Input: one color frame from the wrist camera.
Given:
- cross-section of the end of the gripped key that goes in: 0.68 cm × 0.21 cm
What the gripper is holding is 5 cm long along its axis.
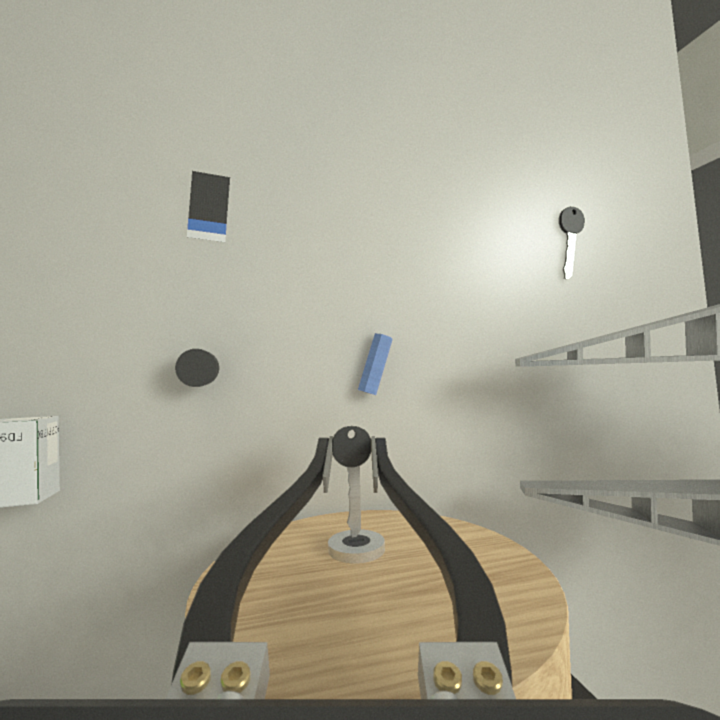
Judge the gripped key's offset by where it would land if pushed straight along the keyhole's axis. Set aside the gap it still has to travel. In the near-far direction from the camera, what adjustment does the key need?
Move it nearer the camera.
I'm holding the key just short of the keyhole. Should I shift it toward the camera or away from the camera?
I should shift it toward the camera.
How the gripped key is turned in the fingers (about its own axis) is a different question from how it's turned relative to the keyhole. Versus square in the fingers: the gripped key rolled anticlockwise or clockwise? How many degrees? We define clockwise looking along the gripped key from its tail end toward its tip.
Hard to tell from this view: probably between 12° anticlockwise and 43° anticlockwise. I'd look again from closer, or from another side.
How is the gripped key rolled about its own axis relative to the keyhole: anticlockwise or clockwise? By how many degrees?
Hard to tell from this view: somewhere between 4° clockwise and 27° anticlockwise. I'd look again from closer, or from another side.
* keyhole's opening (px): (356, 540)
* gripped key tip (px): (353, 536)
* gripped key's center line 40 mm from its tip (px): (351, 447)
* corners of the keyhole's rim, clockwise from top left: (348, 540), (363, 538), (364, 540), (349, 542)
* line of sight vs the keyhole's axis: 67°
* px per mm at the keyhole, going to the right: 2.2
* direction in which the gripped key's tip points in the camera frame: [0.02, 1.00, -0.06]
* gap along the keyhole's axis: 1 mm
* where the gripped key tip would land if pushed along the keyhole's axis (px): (353, 538)
